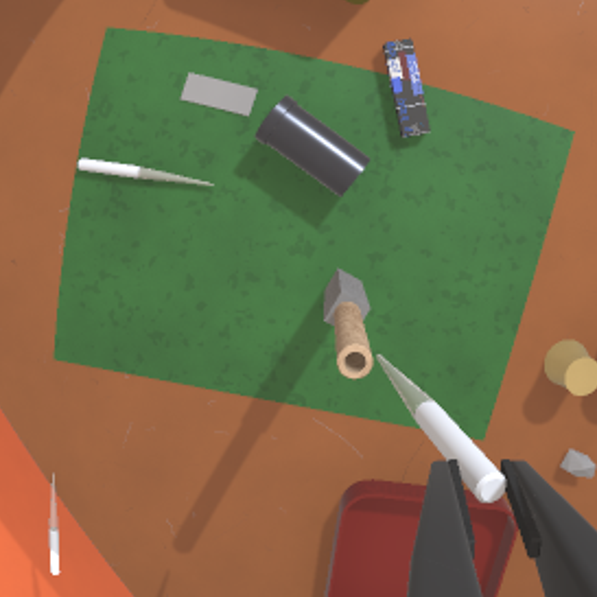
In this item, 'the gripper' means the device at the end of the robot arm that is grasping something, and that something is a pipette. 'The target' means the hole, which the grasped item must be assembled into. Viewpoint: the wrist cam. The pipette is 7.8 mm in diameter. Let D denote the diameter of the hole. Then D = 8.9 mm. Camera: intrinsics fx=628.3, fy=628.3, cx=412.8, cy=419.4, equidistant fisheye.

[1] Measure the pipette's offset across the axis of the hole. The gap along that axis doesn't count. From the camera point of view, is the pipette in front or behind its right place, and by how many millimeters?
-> In front, 9 mm
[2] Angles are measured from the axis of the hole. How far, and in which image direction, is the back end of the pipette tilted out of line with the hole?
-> 10° to the right
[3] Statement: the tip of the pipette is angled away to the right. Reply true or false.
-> false
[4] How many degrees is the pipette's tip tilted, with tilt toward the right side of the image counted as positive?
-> -10°
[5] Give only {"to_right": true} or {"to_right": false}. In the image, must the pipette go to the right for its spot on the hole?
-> {"to_right": false}
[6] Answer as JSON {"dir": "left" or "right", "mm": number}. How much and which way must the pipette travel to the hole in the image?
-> {"dir": "left", "mm": 9}
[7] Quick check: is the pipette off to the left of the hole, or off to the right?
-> It's off to the right.
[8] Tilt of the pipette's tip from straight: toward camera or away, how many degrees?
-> Toward, 5°
